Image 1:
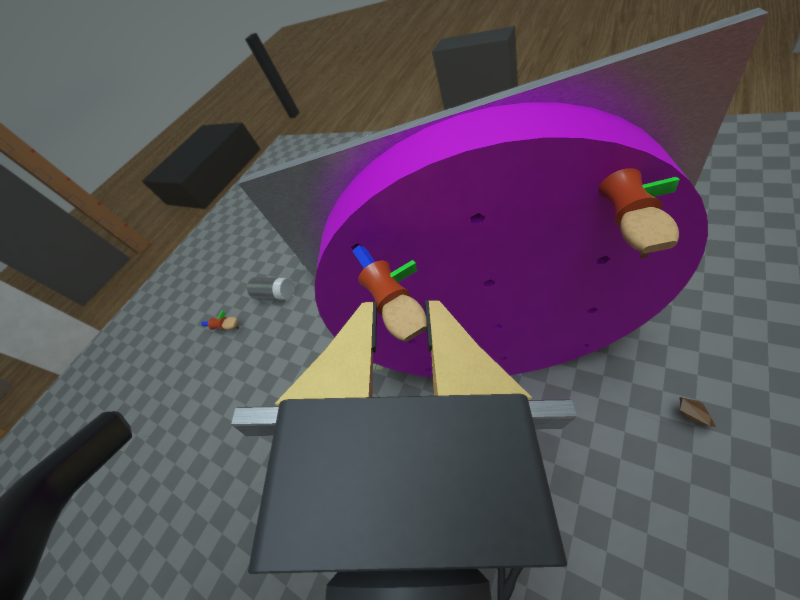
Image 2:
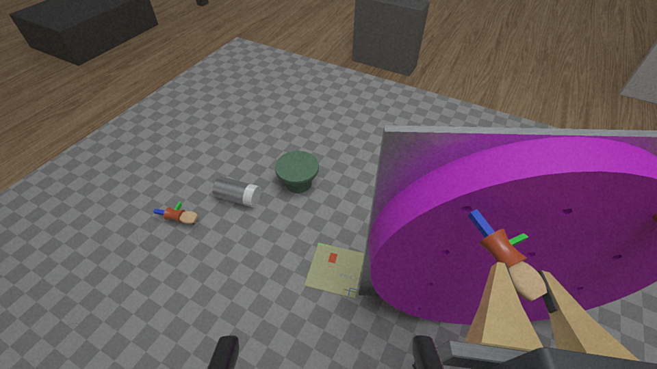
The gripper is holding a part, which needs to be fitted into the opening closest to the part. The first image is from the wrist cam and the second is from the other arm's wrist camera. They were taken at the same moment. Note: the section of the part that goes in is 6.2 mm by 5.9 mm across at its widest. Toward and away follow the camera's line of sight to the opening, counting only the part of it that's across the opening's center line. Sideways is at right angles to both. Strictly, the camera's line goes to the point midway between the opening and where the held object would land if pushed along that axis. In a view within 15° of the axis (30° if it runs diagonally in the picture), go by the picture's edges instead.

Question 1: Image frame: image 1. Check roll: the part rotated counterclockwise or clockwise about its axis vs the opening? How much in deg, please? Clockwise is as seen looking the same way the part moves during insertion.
Clockwise, 5°
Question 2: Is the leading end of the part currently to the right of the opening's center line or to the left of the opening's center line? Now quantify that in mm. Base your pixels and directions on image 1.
0 mm
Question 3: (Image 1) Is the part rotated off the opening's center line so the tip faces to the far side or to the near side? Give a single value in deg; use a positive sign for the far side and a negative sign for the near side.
+5
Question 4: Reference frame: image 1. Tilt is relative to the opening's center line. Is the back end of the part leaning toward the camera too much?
Yes
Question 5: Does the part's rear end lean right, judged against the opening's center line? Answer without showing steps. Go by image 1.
Yes
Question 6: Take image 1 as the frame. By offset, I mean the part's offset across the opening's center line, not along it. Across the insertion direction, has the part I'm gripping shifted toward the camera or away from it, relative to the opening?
It has shifted toward the camera.
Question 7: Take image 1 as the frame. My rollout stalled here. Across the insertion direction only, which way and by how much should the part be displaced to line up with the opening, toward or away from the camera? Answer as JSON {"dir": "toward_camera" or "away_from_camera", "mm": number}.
{"dir": "away_from_camera", "mm": 3}
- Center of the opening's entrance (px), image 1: (357, 248)
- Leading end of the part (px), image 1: (358, 250)
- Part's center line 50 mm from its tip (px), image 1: (414, 333)
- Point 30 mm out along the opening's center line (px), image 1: (354, 300)
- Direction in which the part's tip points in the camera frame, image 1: [-0.49, -0.70, 0.52]
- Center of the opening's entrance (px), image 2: (466, 209)
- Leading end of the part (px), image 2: (472, 212)
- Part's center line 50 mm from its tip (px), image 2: (537, 296)
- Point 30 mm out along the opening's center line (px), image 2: (479, 256)
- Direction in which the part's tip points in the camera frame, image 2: [-0.42, -0.76, 0.49]
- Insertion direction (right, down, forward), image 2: [0.03, -0.75, 0.66]
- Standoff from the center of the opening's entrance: 4 mm
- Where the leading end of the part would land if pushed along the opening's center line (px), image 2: (470, 206)
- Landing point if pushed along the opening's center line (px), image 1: (359, 243)
